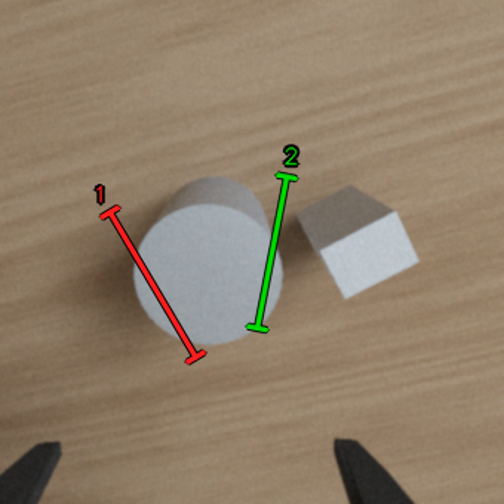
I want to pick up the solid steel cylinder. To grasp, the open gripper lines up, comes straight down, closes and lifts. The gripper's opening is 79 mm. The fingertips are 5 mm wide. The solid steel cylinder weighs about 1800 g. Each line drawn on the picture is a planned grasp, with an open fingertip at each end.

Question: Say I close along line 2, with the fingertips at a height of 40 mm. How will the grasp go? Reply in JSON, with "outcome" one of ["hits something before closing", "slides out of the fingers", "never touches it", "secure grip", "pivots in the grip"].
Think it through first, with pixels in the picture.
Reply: Open fingertips: (257, 328) and (286, 176)
Way in: clear.
The fingers overlap it by 46 mm from their tips.
They meet a corner or a slope.
That's too steep for friction to hold.
Answer: {"outcome": "slides out of the fingers"}
